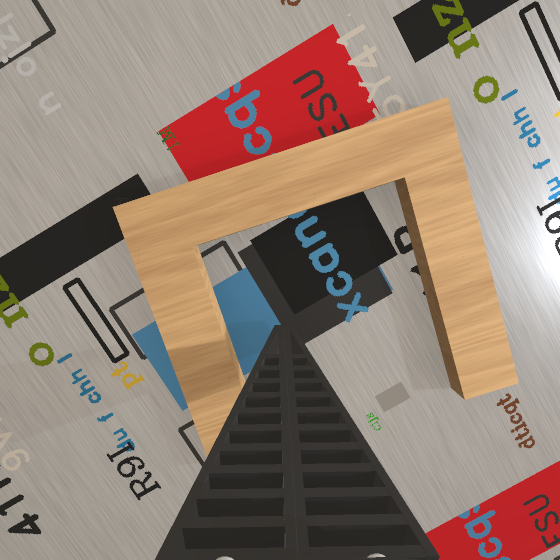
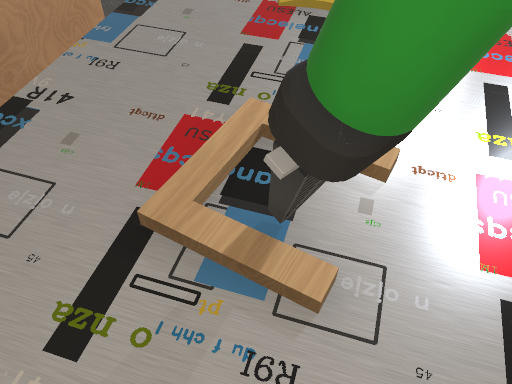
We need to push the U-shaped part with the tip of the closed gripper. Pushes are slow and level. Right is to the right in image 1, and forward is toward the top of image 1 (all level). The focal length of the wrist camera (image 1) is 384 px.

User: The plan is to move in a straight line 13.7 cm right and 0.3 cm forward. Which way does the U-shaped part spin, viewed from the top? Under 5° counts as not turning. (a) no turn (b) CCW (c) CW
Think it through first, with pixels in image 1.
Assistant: The push goes from (283, 336) to (546, 328).
In image 1, it goes mostly right.
The center of mass is at (313, 267).
The push's line passes below the center of mass.
Pushing right, below the center of mass, turns it counterclockwise.
Answer: b

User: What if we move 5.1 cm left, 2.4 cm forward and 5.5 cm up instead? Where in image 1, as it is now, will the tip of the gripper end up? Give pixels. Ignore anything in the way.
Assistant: (147, 314)

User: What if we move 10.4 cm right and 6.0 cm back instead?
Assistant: (475, 443)
